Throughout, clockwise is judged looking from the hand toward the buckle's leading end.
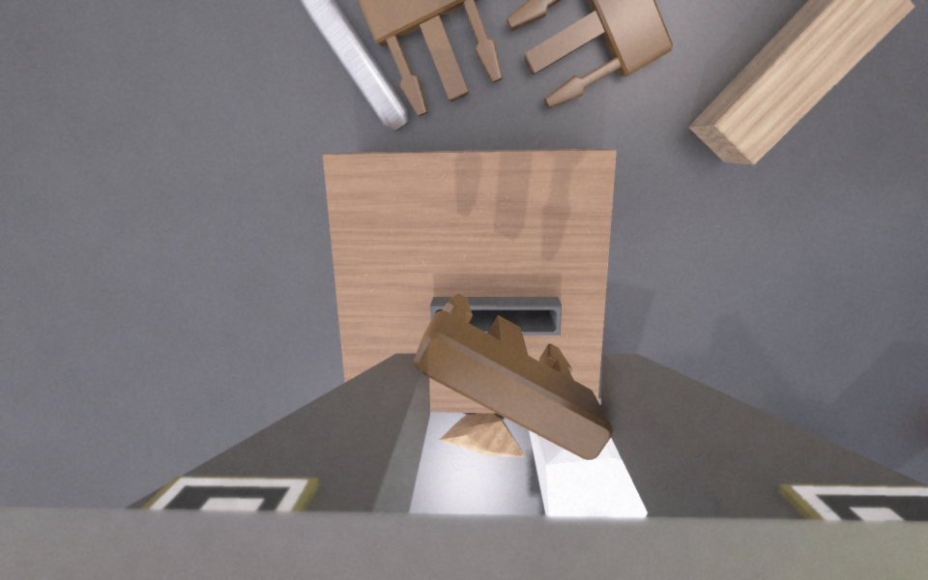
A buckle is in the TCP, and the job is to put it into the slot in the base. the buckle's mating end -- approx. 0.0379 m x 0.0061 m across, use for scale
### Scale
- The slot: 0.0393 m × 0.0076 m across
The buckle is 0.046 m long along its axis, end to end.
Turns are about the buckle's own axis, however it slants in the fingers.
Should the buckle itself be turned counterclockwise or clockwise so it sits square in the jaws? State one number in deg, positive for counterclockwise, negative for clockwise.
29
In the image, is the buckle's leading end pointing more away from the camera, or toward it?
Away
